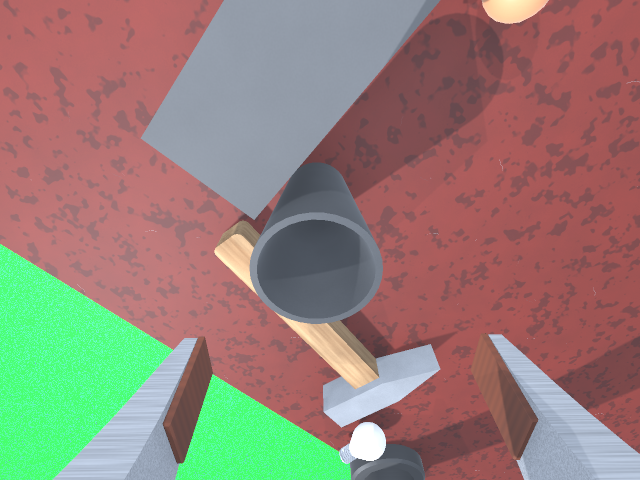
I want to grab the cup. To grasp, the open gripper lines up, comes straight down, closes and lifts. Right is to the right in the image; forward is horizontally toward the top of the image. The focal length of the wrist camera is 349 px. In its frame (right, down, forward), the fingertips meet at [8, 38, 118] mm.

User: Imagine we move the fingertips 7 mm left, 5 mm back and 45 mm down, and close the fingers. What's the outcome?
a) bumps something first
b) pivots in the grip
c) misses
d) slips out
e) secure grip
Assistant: c

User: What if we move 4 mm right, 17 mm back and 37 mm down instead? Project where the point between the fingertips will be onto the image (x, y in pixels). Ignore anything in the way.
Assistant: [344, 318]

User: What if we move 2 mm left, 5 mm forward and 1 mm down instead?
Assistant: [337, 340]

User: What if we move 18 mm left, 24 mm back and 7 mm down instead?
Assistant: [293, 384]

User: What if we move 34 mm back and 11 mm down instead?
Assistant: [338, 392]
